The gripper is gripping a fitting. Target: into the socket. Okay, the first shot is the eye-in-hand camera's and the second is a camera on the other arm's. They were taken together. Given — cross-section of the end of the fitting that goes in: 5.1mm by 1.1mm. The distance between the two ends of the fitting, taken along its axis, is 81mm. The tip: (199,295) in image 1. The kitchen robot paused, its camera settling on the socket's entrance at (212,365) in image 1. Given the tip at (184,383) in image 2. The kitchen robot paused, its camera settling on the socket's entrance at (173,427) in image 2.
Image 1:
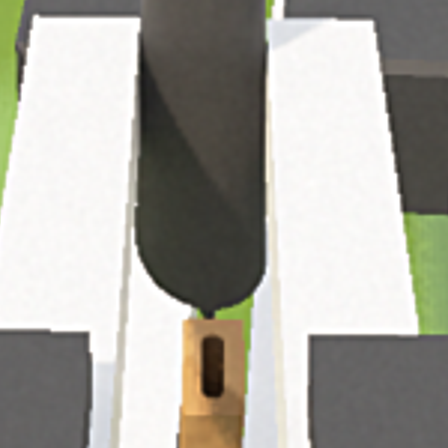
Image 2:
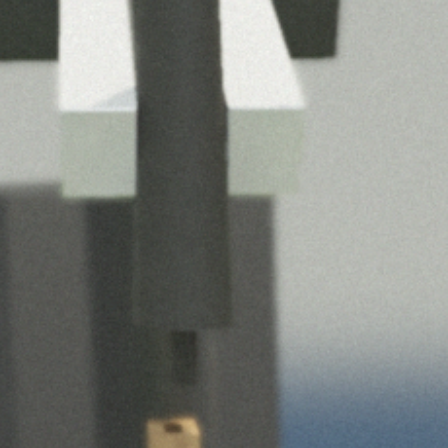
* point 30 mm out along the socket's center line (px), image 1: (216,101)
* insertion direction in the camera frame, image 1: [0.01, 0.74, 0.68]
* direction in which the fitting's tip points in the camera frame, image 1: [0.01, 0.74, 0.68]
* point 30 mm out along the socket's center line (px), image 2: (169,129)
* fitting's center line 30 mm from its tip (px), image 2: (179,77)
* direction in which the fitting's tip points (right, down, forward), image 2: [0.02, 0.99, 0.16]
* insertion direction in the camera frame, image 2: [0.01, 0.99, 0.16]
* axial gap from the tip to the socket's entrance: 5.0 mm
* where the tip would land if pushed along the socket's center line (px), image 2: (184,432)
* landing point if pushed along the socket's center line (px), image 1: (199,335)
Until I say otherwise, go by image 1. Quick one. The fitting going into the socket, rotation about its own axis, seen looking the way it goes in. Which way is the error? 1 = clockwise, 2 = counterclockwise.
2
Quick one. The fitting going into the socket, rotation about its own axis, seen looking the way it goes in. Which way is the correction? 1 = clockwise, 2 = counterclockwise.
1
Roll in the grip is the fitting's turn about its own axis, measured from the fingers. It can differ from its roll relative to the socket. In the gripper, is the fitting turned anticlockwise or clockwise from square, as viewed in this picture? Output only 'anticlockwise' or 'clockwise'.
anticlockwise
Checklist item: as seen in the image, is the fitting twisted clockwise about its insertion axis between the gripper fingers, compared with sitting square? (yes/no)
No
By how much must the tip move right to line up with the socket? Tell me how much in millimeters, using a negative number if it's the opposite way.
1.0
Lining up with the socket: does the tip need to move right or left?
right
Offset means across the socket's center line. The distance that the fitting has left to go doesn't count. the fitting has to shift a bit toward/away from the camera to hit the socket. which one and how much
toward, 2.8 mm
